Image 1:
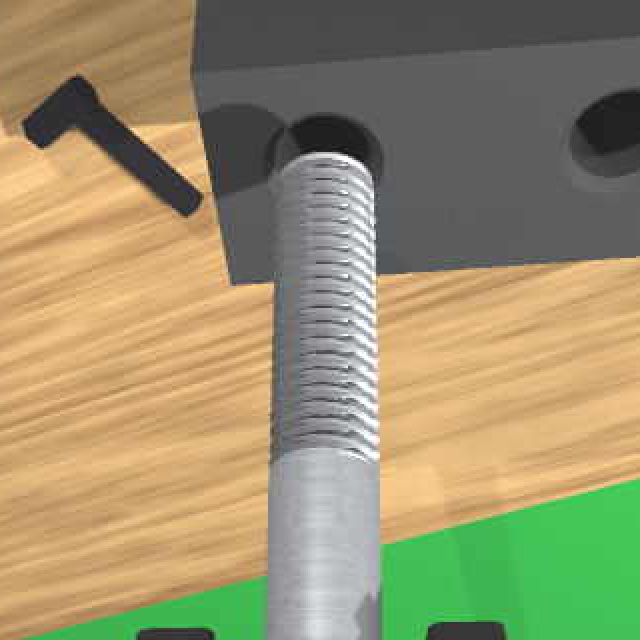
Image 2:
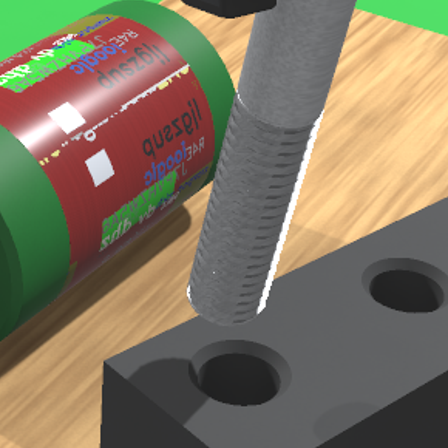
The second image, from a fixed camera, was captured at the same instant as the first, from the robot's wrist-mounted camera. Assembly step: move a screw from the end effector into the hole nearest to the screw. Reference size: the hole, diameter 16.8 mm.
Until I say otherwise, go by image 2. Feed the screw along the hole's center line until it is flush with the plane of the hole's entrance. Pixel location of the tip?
[219, 353]

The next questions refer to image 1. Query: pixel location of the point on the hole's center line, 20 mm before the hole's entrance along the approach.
[325, 243]

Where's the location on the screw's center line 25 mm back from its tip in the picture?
[324, 315]

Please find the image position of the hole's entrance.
[323, 166]

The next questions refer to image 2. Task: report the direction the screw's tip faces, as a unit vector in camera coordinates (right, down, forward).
[-0.21, 0.70, 0.69]

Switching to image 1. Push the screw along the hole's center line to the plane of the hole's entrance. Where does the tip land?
[323, 131]

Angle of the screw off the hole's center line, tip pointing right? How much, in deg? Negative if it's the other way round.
1

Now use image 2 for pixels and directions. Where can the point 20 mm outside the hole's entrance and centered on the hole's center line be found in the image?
[248, 291]

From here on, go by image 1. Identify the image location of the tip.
[324, 184]

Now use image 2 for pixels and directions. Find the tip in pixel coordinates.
[225, 298]

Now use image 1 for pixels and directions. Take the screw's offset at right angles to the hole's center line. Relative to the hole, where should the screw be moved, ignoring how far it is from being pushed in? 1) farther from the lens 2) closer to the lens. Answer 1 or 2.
1

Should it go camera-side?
No.

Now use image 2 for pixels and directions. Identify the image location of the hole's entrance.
[240, 371]

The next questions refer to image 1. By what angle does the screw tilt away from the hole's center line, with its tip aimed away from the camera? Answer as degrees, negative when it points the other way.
-12
